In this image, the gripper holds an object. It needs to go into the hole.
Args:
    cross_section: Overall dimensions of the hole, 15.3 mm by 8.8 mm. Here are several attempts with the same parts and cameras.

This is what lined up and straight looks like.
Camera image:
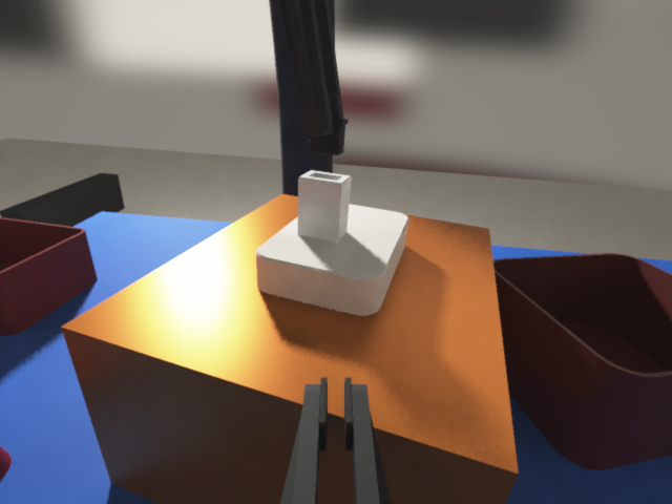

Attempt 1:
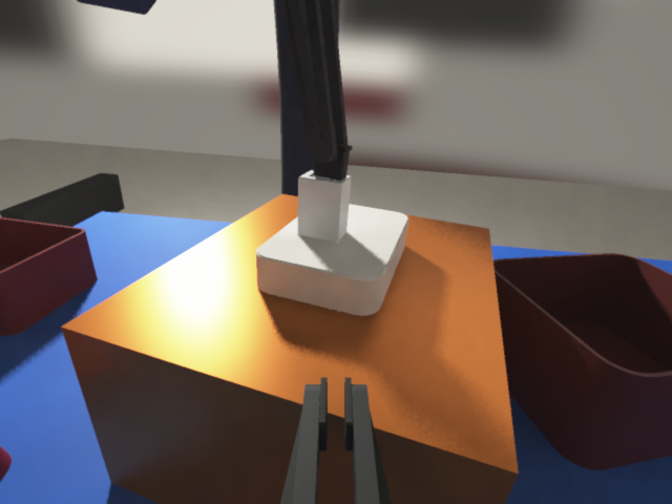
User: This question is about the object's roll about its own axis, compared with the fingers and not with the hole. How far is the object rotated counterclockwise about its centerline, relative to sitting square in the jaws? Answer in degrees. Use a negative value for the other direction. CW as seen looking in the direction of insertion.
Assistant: -3
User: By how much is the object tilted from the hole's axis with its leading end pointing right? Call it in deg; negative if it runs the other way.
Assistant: -3
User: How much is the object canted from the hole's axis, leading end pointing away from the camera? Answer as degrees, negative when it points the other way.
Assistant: -1
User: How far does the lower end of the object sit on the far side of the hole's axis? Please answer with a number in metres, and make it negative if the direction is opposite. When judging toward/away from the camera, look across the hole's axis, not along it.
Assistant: -0.0015

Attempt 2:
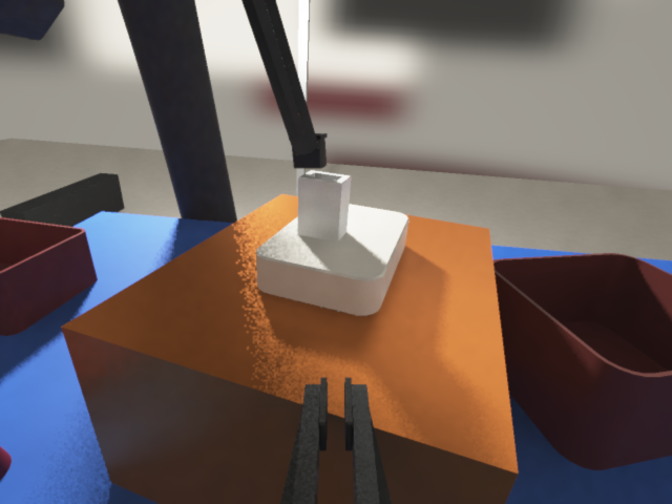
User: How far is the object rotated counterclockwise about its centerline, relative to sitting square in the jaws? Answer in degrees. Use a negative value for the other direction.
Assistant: -23
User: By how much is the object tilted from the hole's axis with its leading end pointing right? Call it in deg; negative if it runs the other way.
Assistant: 7
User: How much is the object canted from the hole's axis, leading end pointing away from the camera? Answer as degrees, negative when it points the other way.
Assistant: -3
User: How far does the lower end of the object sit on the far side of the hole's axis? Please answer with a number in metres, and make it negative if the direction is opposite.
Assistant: 0.0027

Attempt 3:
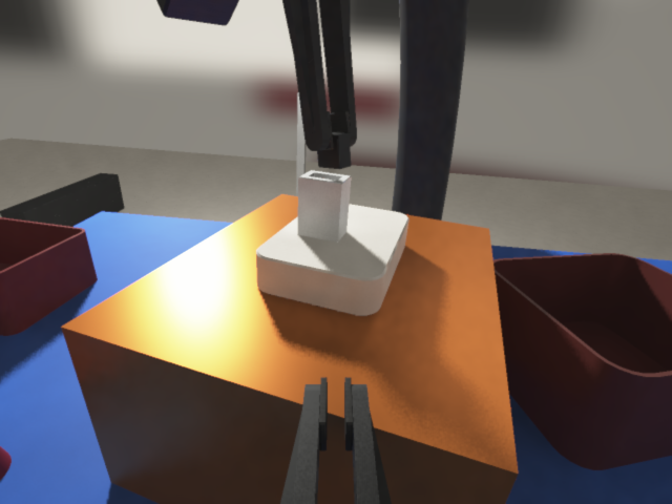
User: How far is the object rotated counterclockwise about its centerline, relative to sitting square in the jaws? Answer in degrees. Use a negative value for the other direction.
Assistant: 0
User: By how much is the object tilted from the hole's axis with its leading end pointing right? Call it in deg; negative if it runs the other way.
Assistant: 8
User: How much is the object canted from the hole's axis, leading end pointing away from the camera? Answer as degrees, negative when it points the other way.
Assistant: -3
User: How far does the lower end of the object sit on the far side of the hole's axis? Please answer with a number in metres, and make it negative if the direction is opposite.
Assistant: -0.0027

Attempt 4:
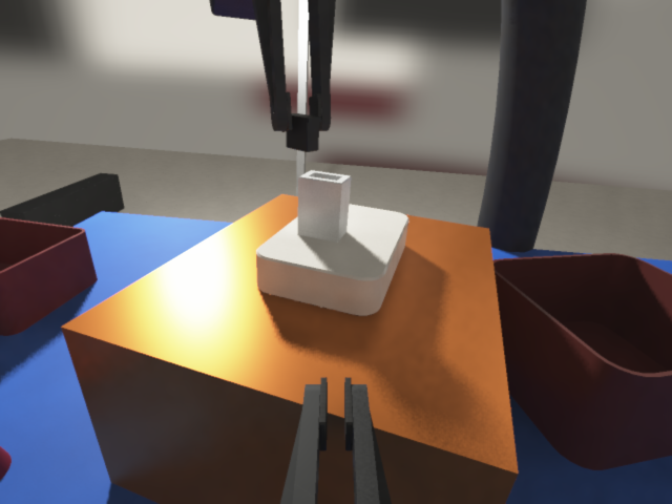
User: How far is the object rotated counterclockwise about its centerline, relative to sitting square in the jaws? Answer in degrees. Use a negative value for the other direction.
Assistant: 26
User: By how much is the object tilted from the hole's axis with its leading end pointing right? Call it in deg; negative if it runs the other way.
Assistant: 0
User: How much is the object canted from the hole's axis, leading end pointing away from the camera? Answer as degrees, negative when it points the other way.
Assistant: 0
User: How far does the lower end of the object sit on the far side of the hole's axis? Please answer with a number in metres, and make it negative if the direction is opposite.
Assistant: 0.0044

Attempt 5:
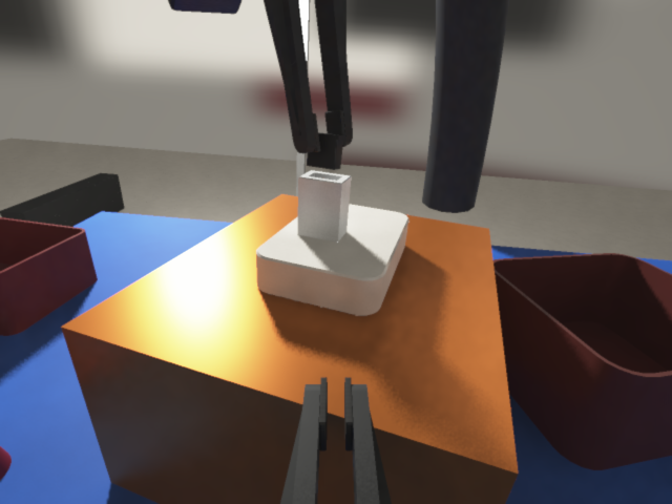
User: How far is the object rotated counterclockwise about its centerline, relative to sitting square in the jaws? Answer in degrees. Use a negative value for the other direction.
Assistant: 27
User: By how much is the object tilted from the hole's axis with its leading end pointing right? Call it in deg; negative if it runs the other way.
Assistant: -2
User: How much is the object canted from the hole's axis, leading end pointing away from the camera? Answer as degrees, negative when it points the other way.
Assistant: -7
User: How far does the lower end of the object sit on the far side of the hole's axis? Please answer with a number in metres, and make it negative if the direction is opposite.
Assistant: -0.0043

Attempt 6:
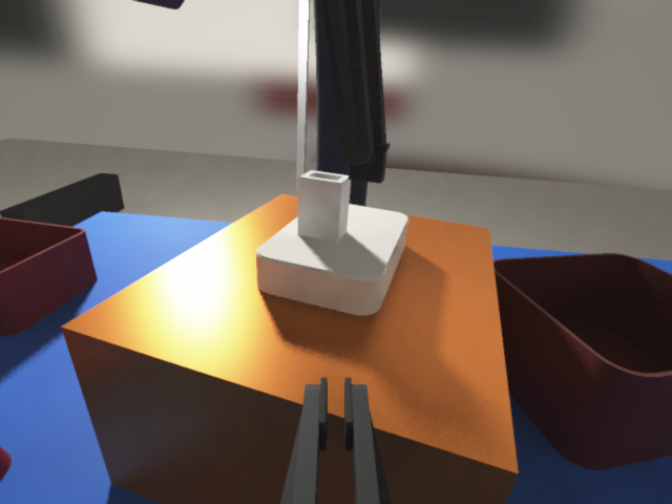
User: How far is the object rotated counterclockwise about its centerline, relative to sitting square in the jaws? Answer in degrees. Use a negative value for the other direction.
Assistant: 8
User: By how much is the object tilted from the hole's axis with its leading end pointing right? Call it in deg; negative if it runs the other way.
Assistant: 2
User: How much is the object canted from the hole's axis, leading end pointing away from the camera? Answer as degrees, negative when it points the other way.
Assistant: -1
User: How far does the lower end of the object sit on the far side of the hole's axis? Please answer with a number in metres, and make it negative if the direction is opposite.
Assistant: -0.0199
